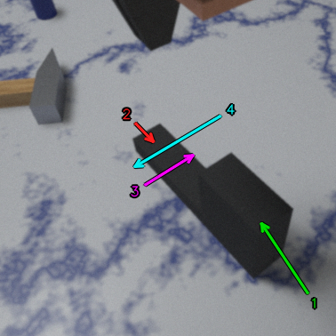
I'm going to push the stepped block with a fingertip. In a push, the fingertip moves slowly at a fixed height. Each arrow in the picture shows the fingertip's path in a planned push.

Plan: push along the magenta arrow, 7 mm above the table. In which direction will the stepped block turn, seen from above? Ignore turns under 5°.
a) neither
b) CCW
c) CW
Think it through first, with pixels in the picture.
The push goes from [145, 184] to [192, 155].
In the picture, it goes mostly right.
The center of mass is at [221, 201]. Projected to the push's height, it's at [221, 214].
The push's line passes above the center of mass.
Pushing right, above the center of mass, turns it clockwise.
Answer: c
